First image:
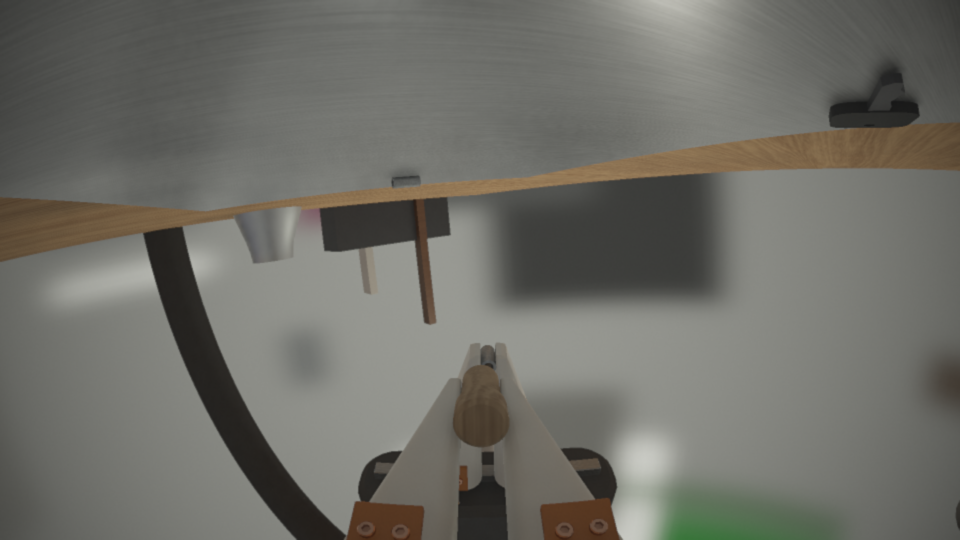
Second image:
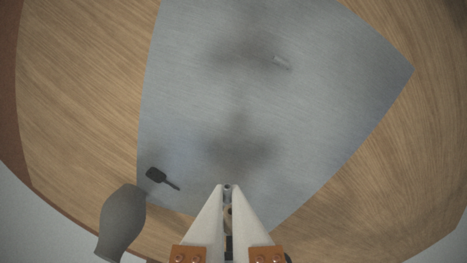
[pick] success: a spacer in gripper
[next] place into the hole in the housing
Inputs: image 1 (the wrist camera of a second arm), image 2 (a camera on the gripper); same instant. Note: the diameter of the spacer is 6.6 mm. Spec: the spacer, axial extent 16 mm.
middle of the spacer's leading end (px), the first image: (488,367)
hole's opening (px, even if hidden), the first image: (480,381)
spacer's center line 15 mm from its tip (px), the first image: (487,352)
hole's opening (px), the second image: (231,211)
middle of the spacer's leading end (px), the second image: (227,200)
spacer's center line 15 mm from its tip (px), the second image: (227,187)
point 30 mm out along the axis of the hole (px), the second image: (232,192)
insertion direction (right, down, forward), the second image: [-0.02, 0.76, 0.65]
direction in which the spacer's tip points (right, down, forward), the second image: [-0.02, 0.85, 0.53]
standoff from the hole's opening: 17.4 mm
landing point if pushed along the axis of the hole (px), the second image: (227,211)
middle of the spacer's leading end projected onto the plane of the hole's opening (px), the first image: (489,381)
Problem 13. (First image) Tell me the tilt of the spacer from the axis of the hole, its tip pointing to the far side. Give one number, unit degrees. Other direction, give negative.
9
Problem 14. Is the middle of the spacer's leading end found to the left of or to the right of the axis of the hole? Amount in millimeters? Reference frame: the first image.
right, 3.4 mm
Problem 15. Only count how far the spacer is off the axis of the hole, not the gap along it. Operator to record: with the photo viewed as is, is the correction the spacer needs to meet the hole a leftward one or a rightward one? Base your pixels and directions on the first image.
Leftward
